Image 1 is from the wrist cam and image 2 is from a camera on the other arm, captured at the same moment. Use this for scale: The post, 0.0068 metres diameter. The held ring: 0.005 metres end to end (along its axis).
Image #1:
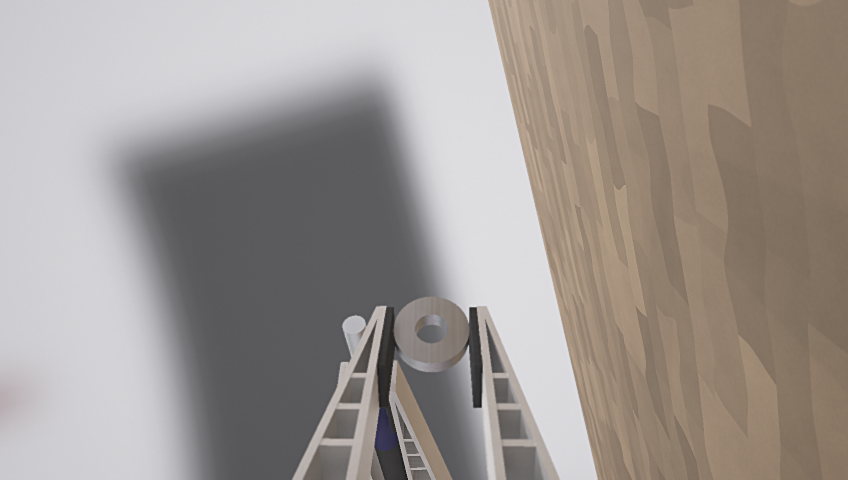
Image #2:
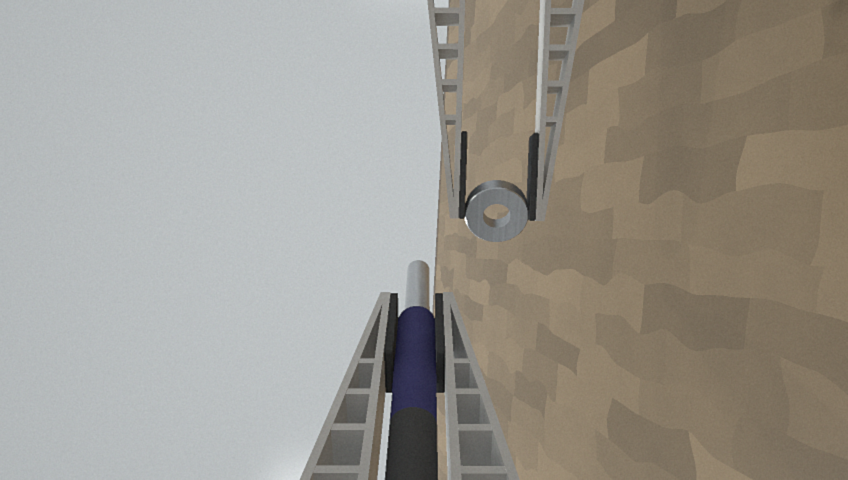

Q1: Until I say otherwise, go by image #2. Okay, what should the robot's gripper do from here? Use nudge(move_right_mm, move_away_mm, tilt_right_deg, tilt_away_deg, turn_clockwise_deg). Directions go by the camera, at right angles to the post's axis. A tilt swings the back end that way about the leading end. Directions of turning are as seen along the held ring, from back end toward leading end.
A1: nudge(-25.3, 10.7, -5, 7, 0)
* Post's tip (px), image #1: (353, 324)
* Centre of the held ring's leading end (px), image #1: (431, 338)
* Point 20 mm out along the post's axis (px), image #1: (341, 278)
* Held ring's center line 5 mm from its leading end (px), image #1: (431, 329)
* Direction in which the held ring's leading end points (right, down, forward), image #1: [0.03, 0.62, 0.79]
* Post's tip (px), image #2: (418, 270)
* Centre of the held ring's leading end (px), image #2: (496, 216)
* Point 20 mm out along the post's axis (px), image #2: (419, 242)
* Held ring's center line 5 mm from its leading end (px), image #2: (496, 208)
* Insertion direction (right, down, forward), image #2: [-0.01, 0.42, -0.91]
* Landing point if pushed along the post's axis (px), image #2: (500, 229)
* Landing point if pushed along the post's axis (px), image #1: (434, 360)
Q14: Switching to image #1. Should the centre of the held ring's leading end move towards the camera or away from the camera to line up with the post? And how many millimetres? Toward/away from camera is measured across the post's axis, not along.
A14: Away, 19 mm
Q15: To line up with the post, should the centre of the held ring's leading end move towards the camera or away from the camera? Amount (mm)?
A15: Away, 19 mm
